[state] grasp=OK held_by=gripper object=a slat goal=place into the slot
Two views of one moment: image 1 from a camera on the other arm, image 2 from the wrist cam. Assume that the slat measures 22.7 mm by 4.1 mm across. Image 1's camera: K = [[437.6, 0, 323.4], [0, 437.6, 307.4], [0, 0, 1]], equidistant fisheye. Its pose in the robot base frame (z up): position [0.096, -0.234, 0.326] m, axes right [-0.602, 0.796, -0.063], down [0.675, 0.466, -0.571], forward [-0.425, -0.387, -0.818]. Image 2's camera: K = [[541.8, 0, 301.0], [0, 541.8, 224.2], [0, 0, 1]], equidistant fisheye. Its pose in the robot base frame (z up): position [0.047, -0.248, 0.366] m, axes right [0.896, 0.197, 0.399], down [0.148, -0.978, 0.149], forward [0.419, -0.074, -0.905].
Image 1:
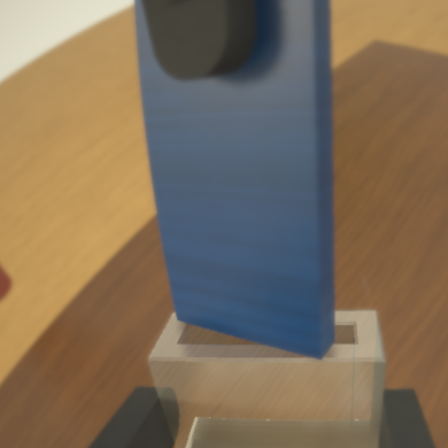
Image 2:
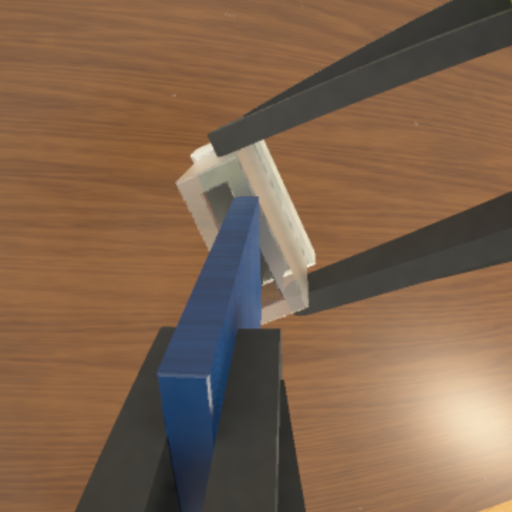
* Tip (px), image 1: (250, 331)
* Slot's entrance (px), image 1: (266, 332)
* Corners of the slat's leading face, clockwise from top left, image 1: (177, 321), (194, 307), (334, 343), (321, 361)
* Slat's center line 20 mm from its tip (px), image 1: (234, 184)
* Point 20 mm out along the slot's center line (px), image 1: (253, 184)
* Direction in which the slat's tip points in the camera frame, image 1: [0.02, 0.86, 0.51]
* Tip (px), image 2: (248, 259)
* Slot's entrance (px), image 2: (243, 247)
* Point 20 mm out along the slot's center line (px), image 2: (229, 295)
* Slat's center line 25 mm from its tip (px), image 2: (232, 325)
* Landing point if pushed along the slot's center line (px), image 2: (248, 258)
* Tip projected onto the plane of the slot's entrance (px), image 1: (250, 332)

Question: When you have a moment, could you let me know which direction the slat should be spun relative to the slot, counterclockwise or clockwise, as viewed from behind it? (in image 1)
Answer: Counterclockwise

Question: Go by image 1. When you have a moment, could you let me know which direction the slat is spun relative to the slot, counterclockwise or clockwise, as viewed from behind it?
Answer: Clockwise

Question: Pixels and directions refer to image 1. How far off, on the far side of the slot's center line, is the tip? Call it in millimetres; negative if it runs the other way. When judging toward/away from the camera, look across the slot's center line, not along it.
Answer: 0.4
